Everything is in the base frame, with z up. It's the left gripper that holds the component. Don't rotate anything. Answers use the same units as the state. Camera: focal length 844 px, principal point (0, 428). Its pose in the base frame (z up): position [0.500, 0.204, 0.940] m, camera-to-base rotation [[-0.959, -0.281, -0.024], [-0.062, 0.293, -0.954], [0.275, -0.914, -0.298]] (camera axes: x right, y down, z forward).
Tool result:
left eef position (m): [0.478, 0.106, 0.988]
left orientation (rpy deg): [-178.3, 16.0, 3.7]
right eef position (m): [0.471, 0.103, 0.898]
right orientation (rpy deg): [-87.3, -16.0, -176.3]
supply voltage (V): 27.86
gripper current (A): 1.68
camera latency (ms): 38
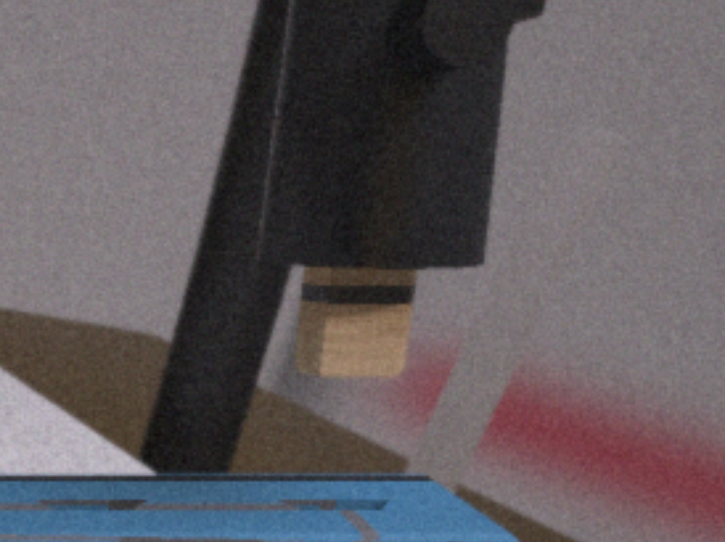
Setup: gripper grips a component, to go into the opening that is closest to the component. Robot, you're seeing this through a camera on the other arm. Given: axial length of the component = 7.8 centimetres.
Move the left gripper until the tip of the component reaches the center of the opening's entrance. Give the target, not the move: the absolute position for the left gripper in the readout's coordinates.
[0.474, 0.106, 0.973]
